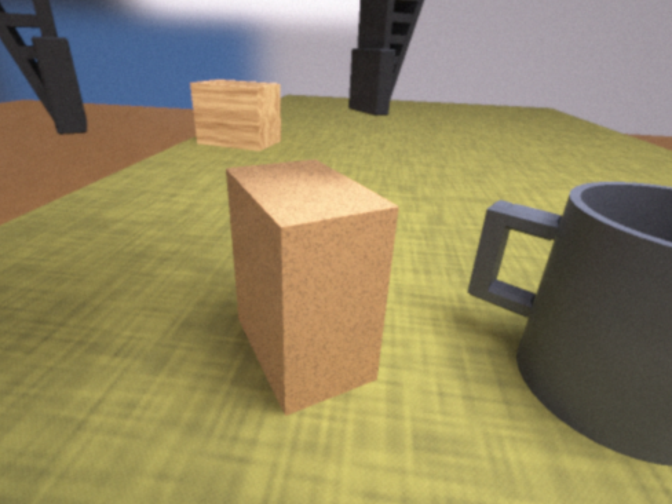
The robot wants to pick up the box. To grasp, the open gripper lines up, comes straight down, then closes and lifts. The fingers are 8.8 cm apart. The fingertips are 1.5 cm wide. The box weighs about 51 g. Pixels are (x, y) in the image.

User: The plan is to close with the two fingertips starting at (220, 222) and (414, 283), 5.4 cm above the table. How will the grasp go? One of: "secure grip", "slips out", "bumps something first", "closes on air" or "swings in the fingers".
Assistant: secure grip
